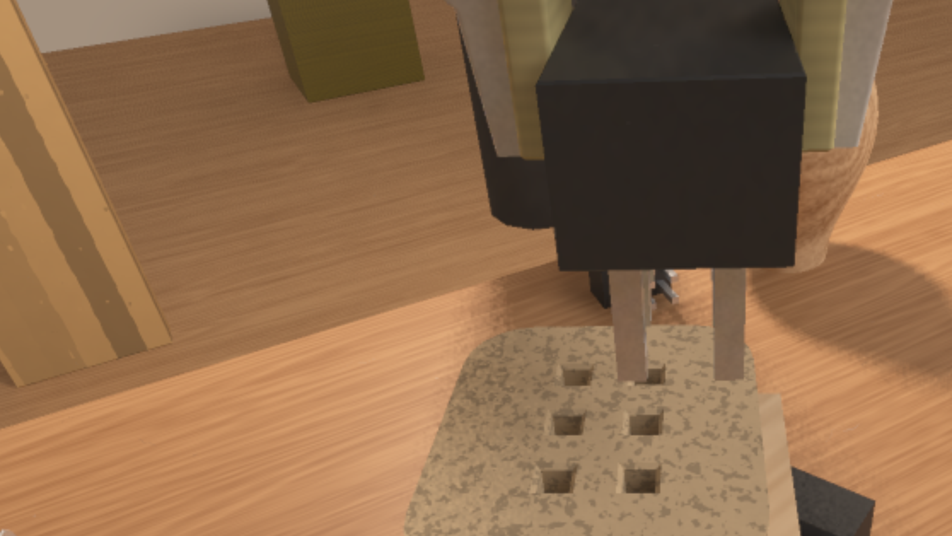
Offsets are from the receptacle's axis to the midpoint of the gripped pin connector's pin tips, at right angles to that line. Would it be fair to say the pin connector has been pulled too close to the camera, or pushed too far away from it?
pulled
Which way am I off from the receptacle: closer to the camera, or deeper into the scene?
Closer to the camera.
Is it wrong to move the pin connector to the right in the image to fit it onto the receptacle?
Yes
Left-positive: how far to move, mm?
12.2 mm
